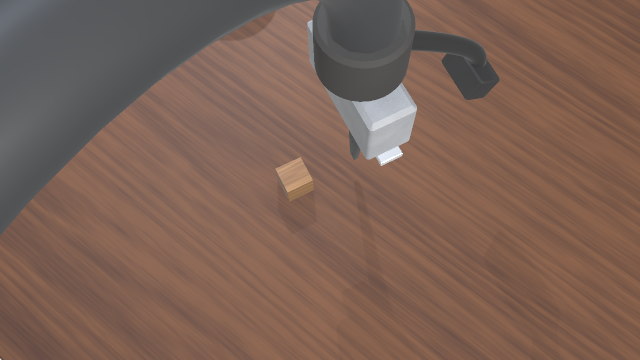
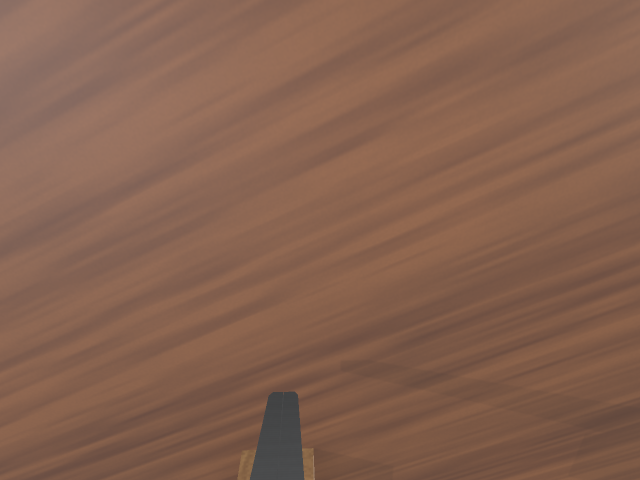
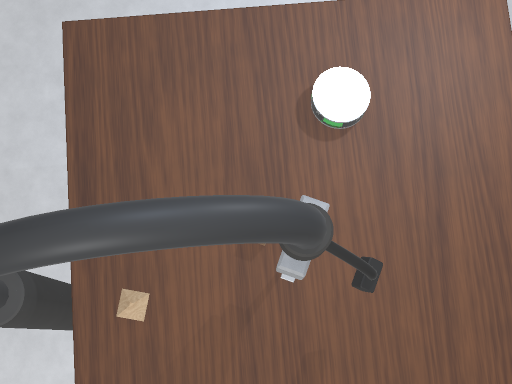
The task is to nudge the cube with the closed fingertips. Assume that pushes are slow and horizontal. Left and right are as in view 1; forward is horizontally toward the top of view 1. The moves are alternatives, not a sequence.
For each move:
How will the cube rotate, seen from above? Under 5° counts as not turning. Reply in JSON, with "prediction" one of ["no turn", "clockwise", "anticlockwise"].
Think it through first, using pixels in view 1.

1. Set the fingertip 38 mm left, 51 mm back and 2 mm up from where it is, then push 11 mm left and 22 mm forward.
Center of mass: (294, 179)
Path: (312, 209) to (299, 185)
Looking along the push, its line passes 1 mm right of the center of mass.
That leaves almost no lever to turn it.
Answer: {"prediction": "no turn"}

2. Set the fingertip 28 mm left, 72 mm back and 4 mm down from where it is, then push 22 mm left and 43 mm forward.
Center of mass: (294, 179)
Path: (323, 234) to (299, 188)
The line of the push goes through the center of mass.
That leaves almost no lever to turn it.
Answer: {"prediction": "no turn"}

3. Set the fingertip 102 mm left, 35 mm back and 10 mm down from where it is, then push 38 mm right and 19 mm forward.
Center of mass: (294, 179)
Path: (241, 196) to (283, 176)
Looking along the push, its line passes 9 mm left of the center of mass.
Pushing on the left turns it clockwise.
Answer: {"prediction": "clockwise"}

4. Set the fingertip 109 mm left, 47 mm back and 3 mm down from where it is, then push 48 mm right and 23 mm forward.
Center of mass: (294, 179)
Path: (232, 207) to (286, 182)
The line of the push goes through the center of mass.
That leaves almost no lever to turn it.
Answer: {"prediction": "no turn"}

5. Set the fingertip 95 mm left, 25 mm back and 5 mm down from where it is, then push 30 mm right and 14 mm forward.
Center of mass: (294, 179)
Path: (249, 185) to (282, 171)
Looking along the push, its line passes 13 mm left of the center of mass.
Pushing on the left turns it clockwise.
Answer: {"prediction": "clockwise"}

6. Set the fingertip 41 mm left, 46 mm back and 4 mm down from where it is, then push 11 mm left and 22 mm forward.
Center of mass: (294, 179)
Path: (309, 206) to (296, 183)
The line of the push goes through the center of mass.
That leaves almost no lever to turn it.
Answer: {"prediction": "no turn"}
